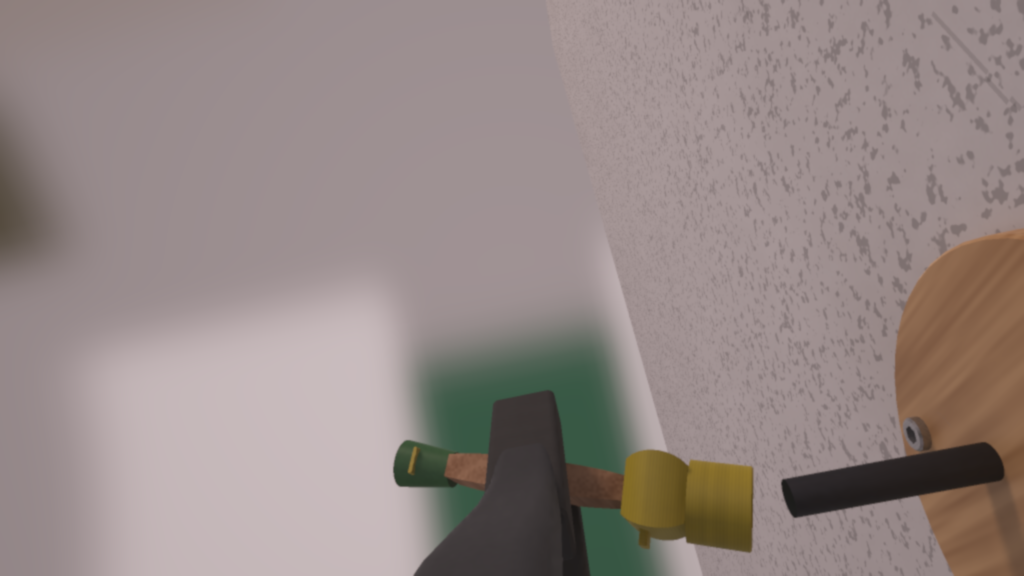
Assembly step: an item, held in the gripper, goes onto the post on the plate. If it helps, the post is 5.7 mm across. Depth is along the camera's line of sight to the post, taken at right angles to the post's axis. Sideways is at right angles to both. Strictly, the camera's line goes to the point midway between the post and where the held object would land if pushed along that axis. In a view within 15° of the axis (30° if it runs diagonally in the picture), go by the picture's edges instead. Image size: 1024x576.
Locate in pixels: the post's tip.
[788, 498]

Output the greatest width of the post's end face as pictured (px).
41

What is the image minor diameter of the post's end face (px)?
10

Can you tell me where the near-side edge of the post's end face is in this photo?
[793, 497]

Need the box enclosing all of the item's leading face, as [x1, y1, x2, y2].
[751, 466, 753, 553]

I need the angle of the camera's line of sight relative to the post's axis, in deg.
75.9

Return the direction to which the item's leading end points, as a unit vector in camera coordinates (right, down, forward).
[0.94, 0.02, -0.35]

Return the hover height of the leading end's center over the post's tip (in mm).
4.3

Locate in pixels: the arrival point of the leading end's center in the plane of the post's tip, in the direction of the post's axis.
[779, 504]

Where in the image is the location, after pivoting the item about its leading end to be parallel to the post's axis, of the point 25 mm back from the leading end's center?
[600, 537]

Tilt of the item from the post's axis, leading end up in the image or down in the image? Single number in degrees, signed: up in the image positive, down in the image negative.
-17.8

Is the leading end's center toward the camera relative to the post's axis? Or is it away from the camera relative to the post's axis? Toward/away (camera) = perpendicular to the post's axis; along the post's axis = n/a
Away

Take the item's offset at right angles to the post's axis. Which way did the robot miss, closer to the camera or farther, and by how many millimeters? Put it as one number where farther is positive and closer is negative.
+6.6 mm

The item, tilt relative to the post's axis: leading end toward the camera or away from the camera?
Toward

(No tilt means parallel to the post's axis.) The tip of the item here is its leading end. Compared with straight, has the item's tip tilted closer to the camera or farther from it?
Closer to the camera.

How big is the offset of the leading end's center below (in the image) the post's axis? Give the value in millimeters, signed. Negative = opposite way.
0.6

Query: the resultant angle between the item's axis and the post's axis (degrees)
20.8
